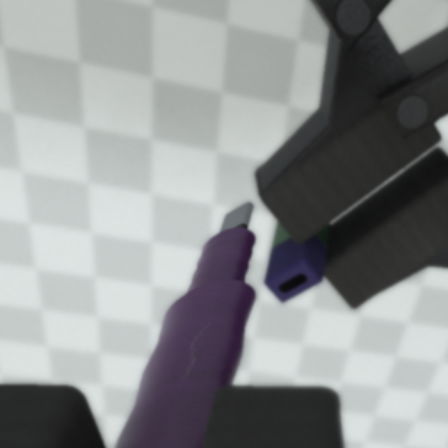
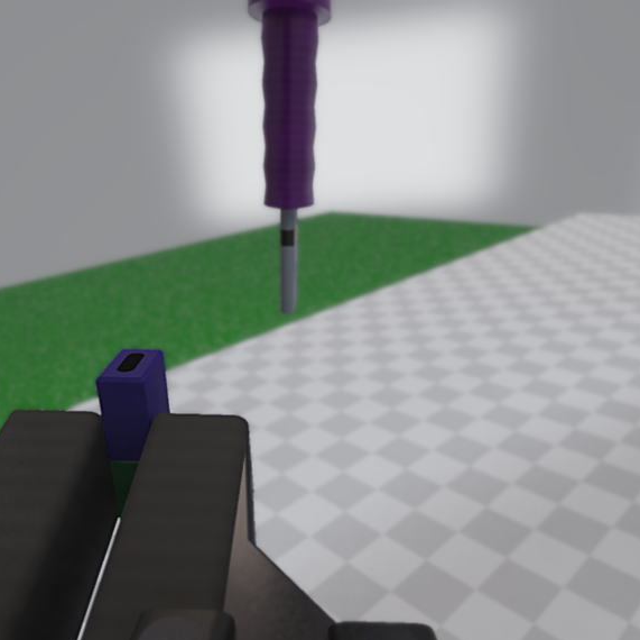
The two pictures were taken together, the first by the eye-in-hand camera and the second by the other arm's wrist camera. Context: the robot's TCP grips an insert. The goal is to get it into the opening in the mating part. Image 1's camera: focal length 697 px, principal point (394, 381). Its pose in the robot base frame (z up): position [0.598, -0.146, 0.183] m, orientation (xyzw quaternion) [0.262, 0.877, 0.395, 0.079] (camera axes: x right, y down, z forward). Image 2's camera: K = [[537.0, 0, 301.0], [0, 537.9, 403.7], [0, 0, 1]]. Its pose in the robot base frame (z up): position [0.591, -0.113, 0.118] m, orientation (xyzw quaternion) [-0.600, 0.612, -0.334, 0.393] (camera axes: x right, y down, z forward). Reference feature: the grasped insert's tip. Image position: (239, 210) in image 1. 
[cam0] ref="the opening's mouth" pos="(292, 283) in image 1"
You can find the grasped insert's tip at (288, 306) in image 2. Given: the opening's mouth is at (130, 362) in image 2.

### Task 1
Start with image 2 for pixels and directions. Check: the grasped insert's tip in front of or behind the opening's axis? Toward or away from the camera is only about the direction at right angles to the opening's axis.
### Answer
In front

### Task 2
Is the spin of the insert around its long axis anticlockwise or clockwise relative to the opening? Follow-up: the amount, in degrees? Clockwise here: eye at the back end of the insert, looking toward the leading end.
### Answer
Clockwise, 3 degrees

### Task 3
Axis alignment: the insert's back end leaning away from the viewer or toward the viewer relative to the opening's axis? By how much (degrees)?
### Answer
0 degrees

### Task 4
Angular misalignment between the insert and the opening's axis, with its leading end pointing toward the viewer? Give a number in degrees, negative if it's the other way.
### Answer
0

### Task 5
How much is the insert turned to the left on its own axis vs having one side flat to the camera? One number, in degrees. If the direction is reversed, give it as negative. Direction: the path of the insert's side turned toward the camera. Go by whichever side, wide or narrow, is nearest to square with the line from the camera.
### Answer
5
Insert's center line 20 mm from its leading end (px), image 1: (211, 301)
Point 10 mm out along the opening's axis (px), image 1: (286, 322)
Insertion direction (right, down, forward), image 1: [-0.01, -0.68, 0.73]
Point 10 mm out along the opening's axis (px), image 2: (117, 268)
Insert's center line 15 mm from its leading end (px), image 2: (289, 119)
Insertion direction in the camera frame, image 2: [-0.02, 0.89, 0.46]
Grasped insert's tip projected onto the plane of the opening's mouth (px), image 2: (288, 388)
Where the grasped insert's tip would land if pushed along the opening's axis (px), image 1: (248, 180)
